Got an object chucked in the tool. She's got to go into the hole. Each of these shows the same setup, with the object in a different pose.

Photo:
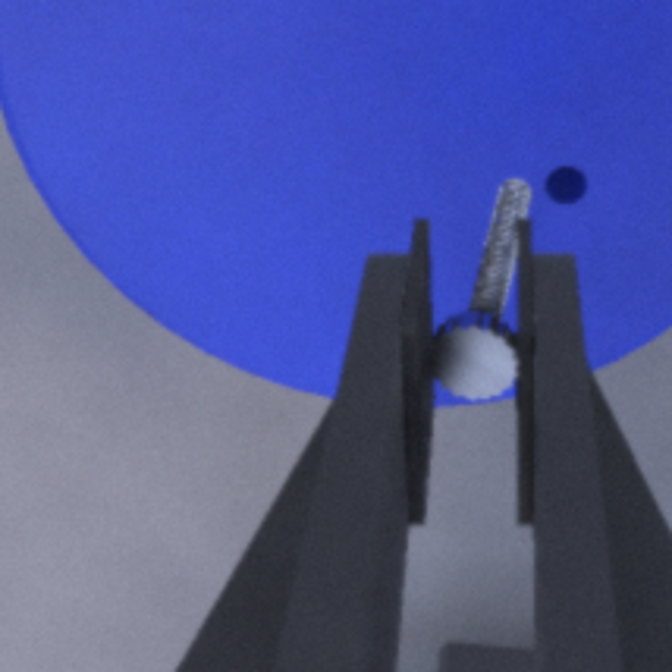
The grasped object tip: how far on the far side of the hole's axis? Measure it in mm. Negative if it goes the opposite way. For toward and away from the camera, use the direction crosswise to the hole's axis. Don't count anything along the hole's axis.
-4

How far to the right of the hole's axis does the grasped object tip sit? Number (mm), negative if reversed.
-5

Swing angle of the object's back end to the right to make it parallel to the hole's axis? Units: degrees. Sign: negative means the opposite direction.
7.5
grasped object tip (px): (515, 191)
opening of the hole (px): (566, 185)
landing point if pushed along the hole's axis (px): (515, 150)
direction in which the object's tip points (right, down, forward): [0.13, -0.57, 0.81]

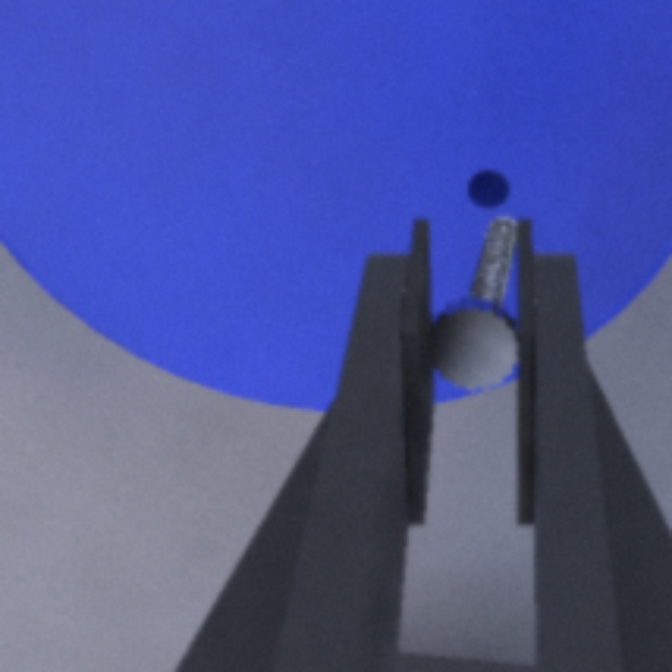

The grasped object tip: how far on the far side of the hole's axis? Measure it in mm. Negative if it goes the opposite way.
-1

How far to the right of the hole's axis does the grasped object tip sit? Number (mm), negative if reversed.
2

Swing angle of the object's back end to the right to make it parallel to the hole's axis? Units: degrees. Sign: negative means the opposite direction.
4.9
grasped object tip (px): (503, 229)
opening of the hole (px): (488, 189)
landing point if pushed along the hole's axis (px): (503, 182)
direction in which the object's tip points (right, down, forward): [0.08, -0.40, 0.91]

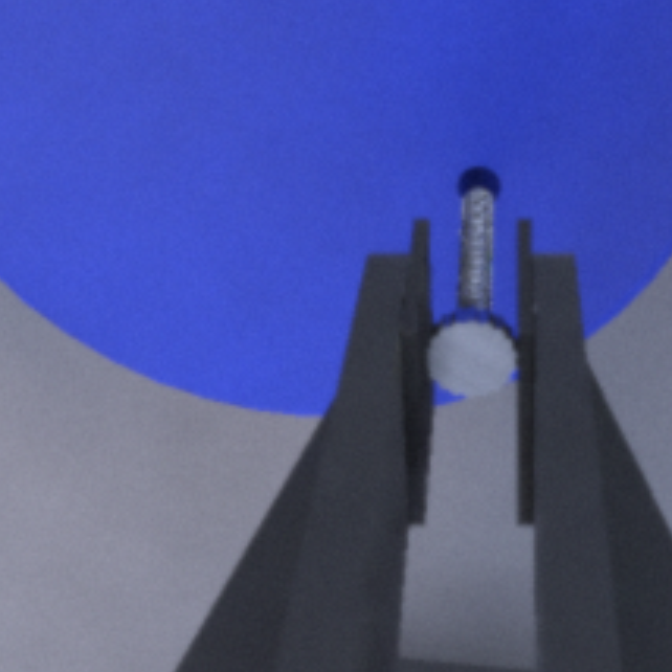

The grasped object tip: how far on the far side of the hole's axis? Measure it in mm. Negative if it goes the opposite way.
0

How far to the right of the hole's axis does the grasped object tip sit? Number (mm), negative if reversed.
0

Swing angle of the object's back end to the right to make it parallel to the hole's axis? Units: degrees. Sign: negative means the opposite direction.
0.0
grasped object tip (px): (478, 202)
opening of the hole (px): (478, 186)
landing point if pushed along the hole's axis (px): (478, 186)
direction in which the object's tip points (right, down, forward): [0.00, -0.52, 0.85]
